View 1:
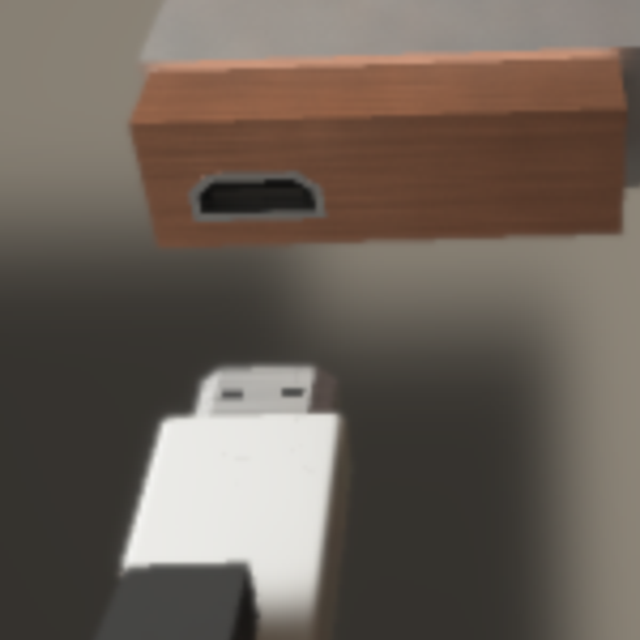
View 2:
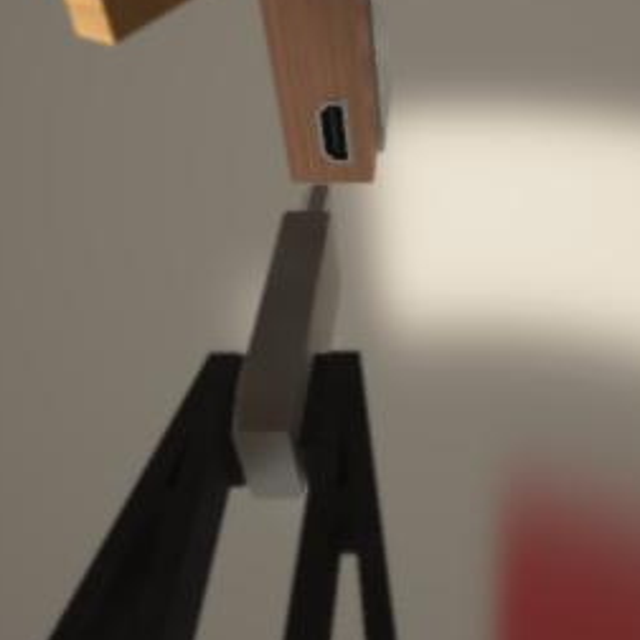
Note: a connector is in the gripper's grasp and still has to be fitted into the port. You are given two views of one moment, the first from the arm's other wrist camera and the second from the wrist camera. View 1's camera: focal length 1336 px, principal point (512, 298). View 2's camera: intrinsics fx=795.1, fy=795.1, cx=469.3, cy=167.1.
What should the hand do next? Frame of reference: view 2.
Shift the connector 1 mm to the left and 6 mm further from the camera. Then push it straight in.
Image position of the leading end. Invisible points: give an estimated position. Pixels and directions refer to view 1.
(271, 382)
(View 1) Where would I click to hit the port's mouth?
(256, 196)
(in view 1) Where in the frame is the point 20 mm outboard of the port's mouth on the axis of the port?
(231, 296)
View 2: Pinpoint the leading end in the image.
(320, 213)
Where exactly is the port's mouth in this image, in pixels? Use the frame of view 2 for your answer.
(333, 133)
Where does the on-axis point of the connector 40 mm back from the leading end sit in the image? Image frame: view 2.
(281, 408)
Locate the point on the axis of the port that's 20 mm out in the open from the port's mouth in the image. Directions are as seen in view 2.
(321, 194)
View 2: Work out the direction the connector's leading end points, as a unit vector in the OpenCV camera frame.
[-0.01, -0.62, 0.79]
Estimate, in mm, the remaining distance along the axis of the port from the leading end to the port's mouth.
32 mm
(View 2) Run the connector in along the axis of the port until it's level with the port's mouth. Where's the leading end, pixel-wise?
(341, 111)
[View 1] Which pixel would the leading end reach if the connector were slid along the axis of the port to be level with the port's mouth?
(304, 209)
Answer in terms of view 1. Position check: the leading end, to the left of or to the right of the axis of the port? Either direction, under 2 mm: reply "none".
right
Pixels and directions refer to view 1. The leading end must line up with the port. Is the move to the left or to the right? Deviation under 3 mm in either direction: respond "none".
left
